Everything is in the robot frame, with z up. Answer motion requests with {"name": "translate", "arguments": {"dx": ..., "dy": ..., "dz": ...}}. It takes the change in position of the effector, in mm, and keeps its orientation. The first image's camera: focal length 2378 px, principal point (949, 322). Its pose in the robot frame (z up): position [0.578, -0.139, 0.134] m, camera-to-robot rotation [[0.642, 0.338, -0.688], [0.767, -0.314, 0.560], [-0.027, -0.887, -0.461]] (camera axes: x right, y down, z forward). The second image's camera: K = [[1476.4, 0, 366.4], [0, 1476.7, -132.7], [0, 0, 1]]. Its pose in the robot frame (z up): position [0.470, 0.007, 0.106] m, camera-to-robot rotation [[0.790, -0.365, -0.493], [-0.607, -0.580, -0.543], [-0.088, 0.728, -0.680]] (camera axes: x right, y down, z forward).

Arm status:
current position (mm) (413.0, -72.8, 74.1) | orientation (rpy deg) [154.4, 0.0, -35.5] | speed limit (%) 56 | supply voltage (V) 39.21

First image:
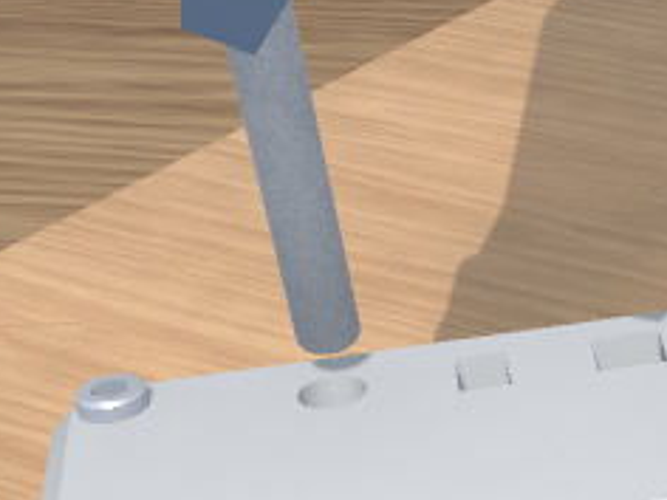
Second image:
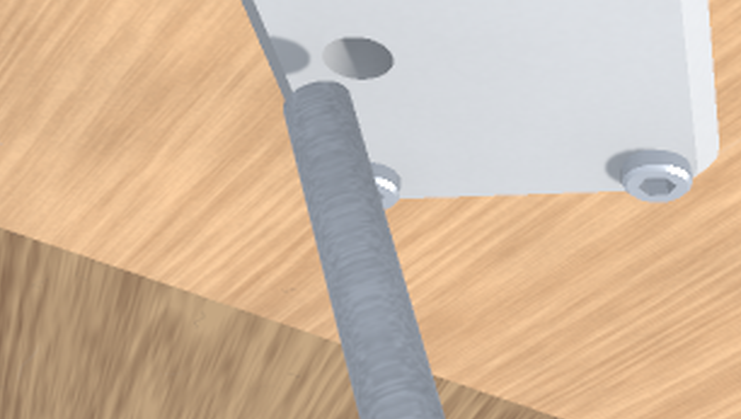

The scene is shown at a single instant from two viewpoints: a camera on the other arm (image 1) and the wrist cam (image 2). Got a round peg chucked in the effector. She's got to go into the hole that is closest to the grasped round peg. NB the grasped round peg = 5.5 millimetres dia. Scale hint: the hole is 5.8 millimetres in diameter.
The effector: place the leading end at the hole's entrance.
{"name": "translate", "arguments": {"dx": 2.4, "dy": -1.5, "dz": -4.4}}
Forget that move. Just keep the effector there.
{"name": "translate", "arguments": {"dx": 0.0, "dy": 0.0, "dz": 0.0}}
